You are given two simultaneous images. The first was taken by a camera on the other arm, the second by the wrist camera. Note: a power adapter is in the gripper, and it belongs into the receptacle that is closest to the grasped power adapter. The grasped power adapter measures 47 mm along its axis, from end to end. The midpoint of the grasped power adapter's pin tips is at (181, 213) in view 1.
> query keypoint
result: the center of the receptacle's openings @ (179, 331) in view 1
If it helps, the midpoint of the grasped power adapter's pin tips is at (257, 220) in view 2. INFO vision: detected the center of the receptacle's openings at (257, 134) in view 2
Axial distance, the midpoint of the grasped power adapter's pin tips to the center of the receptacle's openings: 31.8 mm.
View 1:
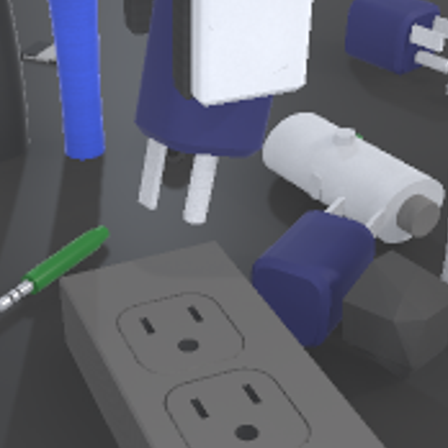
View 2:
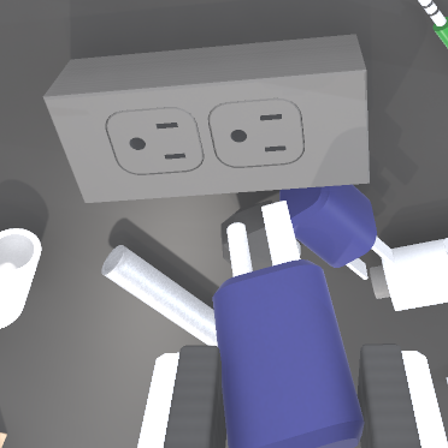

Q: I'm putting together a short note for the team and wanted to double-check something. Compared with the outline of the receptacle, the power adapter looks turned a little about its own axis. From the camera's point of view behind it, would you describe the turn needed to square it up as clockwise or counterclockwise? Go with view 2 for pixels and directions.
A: Clockwise
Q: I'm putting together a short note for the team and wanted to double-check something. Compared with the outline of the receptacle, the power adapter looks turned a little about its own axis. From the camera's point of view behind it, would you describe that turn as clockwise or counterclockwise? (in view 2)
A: Counterclockwise
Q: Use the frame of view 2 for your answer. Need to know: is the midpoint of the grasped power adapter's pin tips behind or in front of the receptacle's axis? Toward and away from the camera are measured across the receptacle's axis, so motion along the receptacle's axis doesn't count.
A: behind
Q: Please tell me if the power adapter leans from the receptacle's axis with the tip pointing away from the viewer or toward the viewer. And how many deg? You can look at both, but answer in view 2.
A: toward, 14.5°
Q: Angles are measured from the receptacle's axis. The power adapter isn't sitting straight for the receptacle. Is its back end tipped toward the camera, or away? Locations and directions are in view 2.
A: Away
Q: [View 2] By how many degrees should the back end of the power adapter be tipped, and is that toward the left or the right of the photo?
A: 13.4°, toward the left.
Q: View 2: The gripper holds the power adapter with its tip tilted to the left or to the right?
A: The tip is tilted to the left.
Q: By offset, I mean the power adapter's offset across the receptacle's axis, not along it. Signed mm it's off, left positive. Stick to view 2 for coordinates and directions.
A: -1.6 mm
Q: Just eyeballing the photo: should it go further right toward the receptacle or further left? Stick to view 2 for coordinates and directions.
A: It should go further left.
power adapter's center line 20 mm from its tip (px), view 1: (199, 122)
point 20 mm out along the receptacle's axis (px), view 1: (178, 262)
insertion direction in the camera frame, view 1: [0.06, 0.73, 0.68]
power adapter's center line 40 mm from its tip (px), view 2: (294, 413)
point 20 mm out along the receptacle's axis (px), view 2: (253, 182)
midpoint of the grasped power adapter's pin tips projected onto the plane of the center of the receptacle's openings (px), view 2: (262, 137)
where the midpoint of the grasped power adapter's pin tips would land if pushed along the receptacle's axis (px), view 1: (182, 327)
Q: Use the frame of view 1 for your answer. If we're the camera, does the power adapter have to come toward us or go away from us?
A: toward us
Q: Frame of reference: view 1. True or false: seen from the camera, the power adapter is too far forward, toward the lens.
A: False
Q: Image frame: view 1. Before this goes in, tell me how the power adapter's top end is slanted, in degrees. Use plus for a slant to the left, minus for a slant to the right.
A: -10.9°
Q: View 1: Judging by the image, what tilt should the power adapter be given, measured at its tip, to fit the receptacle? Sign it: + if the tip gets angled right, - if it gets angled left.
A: 10.9°
